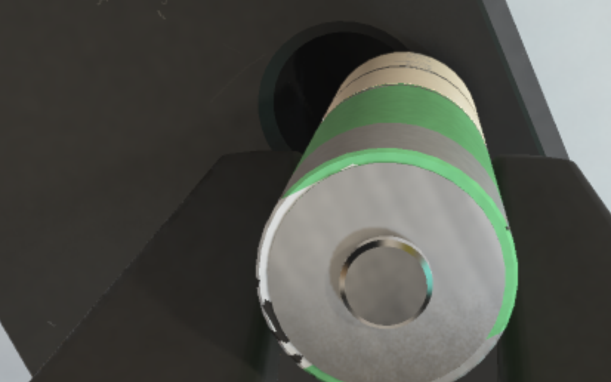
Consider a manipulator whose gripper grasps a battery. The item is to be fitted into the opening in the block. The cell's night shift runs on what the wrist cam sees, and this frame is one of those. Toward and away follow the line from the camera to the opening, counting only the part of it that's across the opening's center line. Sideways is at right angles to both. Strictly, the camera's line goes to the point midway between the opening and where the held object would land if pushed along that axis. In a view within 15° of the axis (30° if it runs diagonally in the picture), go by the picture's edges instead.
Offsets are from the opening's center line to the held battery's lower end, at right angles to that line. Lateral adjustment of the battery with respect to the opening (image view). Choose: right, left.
Left
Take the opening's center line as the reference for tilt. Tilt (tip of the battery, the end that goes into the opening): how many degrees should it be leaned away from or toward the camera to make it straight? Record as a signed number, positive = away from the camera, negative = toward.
-7°
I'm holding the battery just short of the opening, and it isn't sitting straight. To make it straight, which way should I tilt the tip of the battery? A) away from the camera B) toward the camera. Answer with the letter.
B
